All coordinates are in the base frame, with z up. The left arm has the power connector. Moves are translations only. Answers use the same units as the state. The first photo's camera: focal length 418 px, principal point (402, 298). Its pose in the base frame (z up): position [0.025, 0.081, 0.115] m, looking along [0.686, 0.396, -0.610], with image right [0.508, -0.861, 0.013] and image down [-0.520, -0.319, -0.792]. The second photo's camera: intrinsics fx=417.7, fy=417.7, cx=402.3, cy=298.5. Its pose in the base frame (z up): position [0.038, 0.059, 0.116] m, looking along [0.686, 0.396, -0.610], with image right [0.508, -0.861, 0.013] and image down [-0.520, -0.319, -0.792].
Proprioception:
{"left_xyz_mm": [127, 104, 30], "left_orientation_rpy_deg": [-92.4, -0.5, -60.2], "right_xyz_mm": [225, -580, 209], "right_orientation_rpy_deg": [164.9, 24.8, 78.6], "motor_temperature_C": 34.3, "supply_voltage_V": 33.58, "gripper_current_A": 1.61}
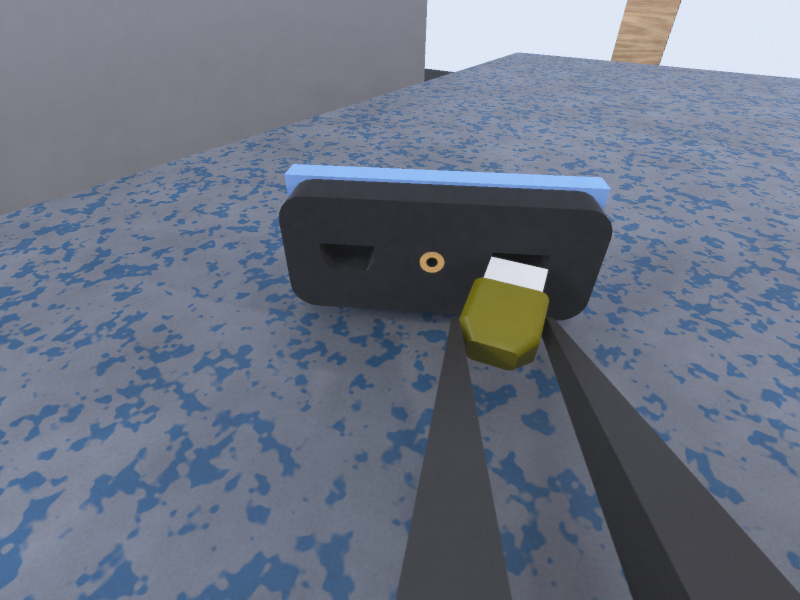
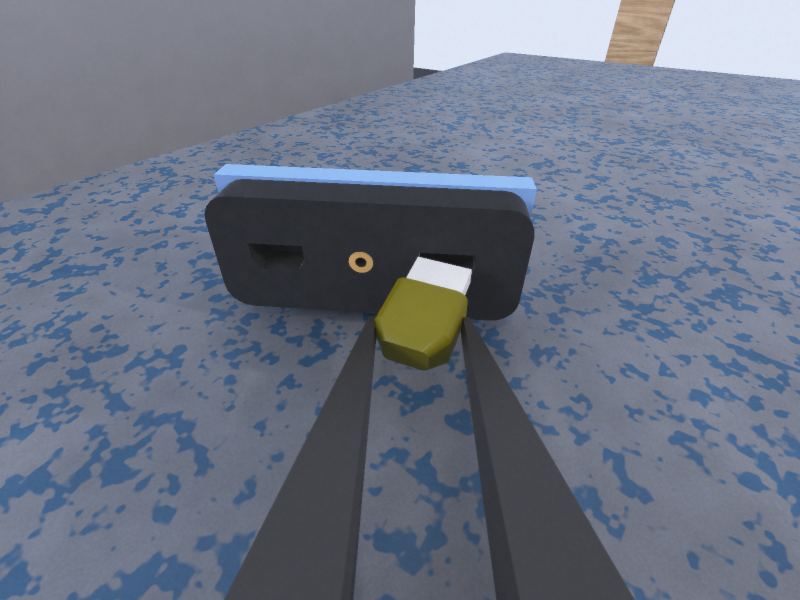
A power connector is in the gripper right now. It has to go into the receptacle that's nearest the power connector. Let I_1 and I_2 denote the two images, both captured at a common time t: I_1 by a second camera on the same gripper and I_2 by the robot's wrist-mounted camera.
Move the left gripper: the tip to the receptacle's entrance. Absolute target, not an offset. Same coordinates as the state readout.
[130, 105, 31]

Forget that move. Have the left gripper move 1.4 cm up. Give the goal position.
[127, 104, 44]
